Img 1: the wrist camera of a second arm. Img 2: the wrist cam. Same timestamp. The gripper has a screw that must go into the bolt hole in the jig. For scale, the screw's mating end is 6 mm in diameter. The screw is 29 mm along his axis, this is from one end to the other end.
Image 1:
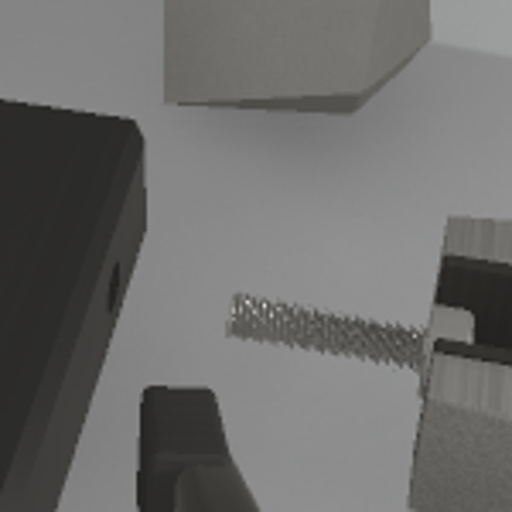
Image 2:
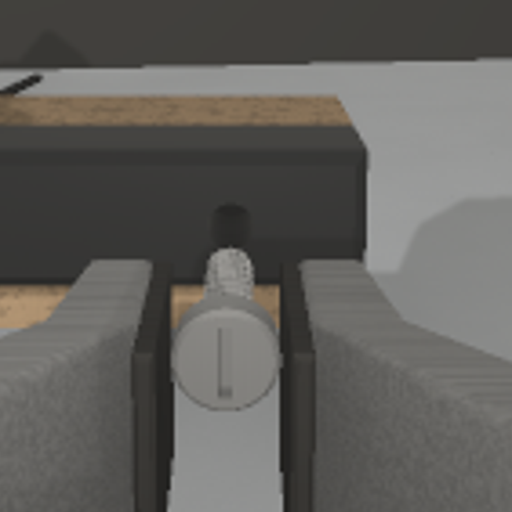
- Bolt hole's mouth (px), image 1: (113,287)
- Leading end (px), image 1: (231,314)
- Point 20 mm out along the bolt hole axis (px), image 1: (271,314)
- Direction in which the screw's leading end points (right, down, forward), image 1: [-0.97, -0.15, 0.21]
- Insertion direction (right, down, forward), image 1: [-0.97, -0.14, 0.20]
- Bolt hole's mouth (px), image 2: (230,226)
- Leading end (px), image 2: (229,268)
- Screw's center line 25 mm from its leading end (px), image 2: (226,347)
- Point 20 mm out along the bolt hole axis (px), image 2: (230,272)
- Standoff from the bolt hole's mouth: 15 mm
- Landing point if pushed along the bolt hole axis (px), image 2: (230,234)
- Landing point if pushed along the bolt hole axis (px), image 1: (113,293)

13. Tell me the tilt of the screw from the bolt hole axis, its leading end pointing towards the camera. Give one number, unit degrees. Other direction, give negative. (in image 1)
0

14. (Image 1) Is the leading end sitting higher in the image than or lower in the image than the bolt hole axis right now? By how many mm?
Lower, 1 mm
